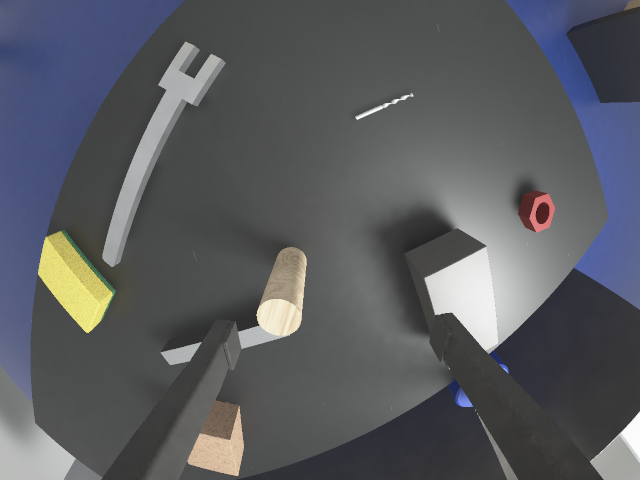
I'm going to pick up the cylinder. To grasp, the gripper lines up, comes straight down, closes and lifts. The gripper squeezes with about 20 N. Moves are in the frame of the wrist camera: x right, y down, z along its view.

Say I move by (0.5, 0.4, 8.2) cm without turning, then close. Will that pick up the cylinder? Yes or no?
No

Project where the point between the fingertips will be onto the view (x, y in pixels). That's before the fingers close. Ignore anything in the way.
(337, 303)

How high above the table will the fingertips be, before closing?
5.8 cm

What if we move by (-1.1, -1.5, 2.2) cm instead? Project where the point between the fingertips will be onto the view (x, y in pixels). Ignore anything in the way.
(313, 294)

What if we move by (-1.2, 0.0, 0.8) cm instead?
(310, 330)
